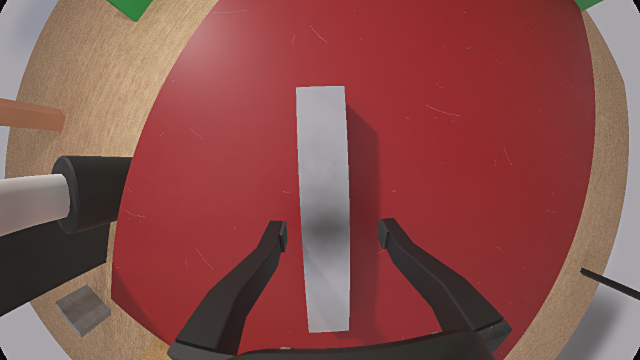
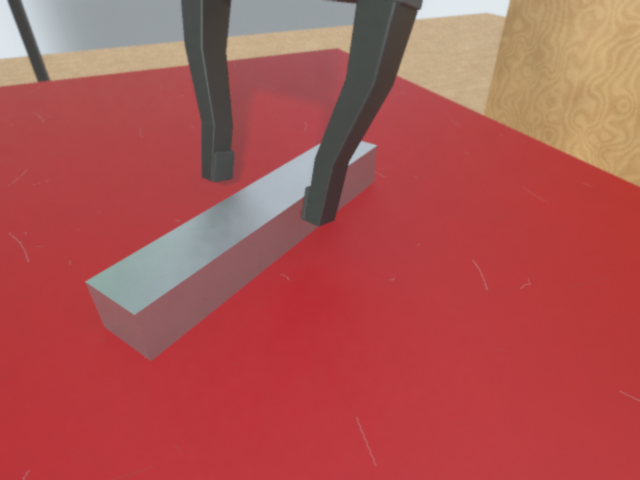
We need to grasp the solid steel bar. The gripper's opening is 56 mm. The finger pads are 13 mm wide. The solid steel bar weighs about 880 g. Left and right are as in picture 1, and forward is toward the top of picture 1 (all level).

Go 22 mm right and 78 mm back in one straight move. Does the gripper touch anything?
Yes
